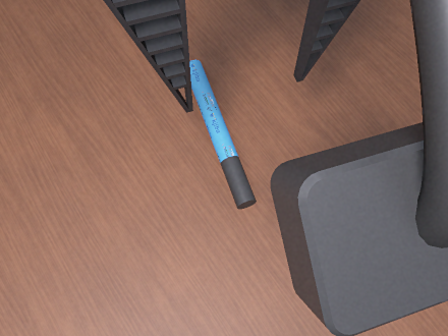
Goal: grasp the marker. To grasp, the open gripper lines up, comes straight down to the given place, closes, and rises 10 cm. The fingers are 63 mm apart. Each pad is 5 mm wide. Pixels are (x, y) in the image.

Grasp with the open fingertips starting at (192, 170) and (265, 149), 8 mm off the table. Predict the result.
It's held firmly, and lifts cleanly.
